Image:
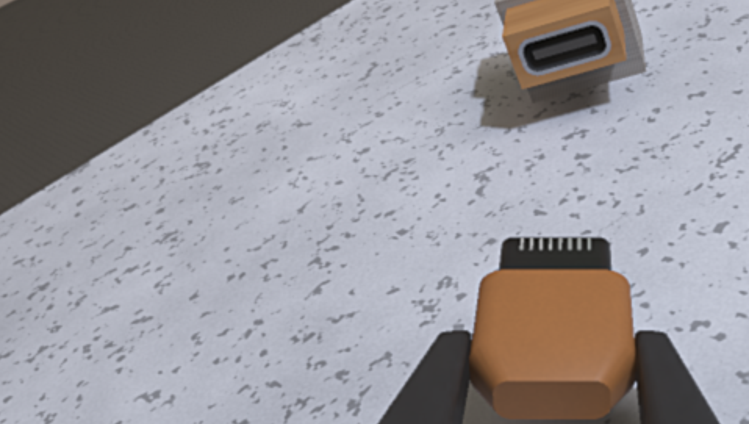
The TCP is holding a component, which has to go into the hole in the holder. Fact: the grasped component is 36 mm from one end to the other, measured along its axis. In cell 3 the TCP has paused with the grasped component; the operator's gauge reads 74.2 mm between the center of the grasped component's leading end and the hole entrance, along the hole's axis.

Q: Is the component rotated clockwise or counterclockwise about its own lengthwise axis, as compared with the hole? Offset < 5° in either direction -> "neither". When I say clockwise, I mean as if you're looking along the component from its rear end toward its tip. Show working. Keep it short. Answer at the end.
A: Across its tip, its midline runs from (501, 252) to (610, 252)
Matched to the hole, that would run from (504, 266) to (608, 239)
So it's rolled about 18° clockwise
Answer: Clockwise

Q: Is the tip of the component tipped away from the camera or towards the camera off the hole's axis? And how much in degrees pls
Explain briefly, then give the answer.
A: If it were straight, the component would be seen about 38° from end-on
It's seen about 37° from end-on
Its rear end leans 38 - 37 = 1° towards the camera, so its tip points away from the camera
Answer: 1° away

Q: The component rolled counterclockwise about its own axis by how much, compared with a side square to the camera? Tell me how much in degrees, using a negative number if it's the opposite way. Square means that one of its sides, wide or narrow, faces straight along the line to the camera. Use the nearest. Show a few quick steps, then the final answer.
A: Across its tip, its midline runs from (501, 252) to (610, 252)
Square to the camera, that would run from (501, 251) to (610, 254)
So it's rolled about 2° counterclockwise
Answer: 2

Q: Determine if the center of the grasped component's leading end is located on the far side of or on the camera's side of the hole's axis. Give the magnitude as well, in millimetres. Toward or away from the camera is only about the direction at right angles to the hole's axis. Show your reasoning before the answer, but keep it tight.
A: Tip at (555, 252), hole at (564, 48)
Gap along the axis ≈ 74.2 mm
Pushed straight in, it lands at (563, 67)
Its miss has a component of 18.4 px away from the camera
Scale that way ≈ 3.74 px/mm
Offset = 18.4 / 3.74 = 4.9 mm
Answer: 4.9 mm to the far side

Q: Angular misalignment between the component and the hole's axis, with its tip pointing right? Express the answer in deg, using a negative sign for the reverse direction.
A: -1

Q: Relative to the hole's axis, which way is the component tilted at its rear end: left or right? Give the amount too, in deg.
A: 1° right
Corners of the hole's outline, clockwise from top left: (519, 45), (599, 22), (609, 51), (530, 74)
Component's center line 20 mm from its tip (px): (553, 327)
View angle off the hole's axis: 25°
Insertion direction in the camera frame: [0.01, -0.54, 0.84]
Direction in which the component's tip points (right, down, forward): [0.00, -0.53, 0.85]
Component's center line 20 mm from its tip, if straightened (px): (552, 329)
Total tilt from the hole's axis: 1°
